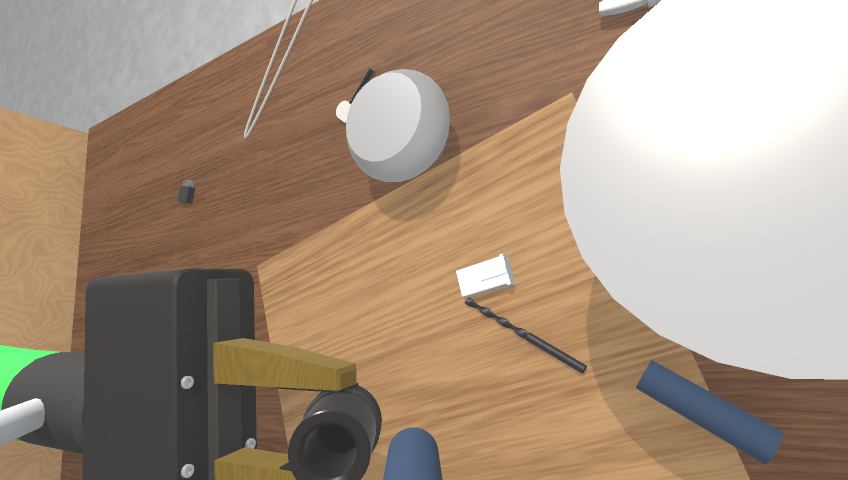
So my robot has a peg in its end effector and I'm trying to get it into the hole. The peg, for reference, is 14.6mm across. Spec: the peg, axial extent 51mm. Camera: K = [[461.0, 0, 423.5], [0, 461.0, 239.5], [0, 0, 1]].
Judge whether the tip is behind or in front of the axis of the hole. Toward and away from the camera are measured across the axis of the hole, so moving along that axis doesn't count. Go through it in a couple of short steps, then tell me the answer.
Tip at (413, 453), hole at (329, 452)
Gap along the axis ≈ 12.6 mm
Pushed straight in, it lands at (412, 439)
Its miss has a component of 32.7 px toward the viewer
Scale that way ≈ 3.31 px/mm
Offset = 32.7 / 3.31 = 9.9 mm
Final answer: In front

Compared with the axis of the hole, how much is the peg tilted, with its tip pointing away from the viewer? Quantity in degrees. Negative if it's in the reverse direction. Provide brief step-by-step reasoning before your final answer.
If it were straight, the peg would be seen about 19° from end-on
It's seen about 19° from end-on
Its tail end leans 19 - 19 = 0°
Final answer: 0

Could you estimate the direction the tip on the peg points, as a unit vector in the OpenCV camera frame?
[-0.02, 0.11, 0.99]
